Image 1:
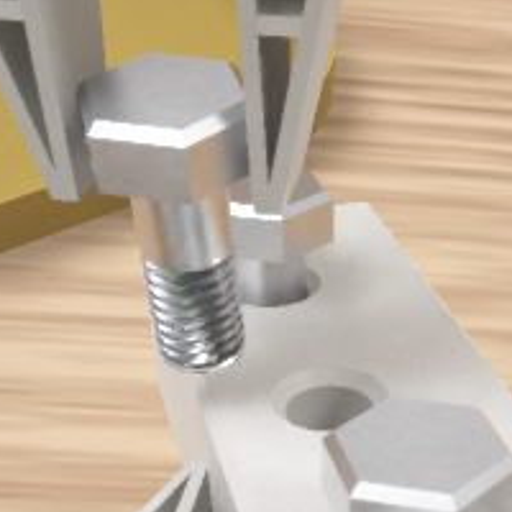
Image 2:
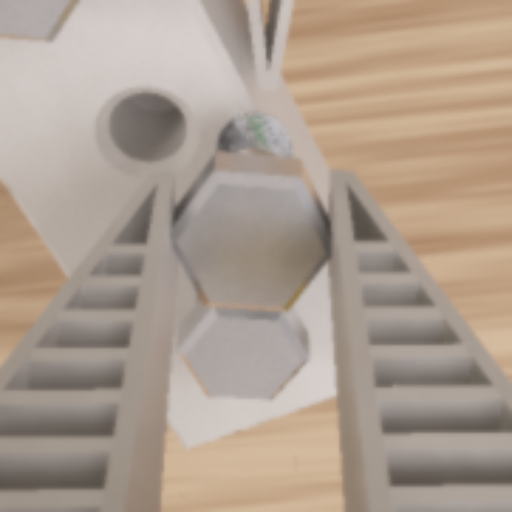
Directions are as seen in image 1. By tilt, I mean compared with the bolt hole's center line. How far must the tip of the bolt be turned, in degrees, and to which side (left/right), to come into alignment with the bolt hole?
2 degrees, left

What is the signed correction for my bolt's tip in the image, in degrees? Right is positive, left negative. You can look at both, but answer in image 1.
-2°

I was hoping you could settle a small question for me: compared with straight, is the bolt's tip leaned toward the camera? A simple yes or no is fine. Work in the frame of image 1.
No

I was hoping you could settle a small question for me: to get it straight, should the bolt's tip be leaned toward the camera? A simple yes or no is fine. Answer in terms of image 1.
Yes

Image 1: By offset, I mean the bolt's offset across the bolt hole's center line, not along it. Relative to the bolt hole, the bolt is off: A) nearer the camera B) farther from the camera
B

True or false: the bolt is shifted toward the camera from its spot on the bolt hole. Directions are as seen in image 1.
False

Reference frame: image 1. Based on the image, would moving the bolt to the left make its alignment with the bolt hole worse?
Yes

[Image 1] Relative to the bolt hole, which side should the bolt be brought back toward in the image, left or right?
Right

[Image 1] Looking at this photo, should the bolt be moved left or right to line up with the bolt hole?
It should be moved right.
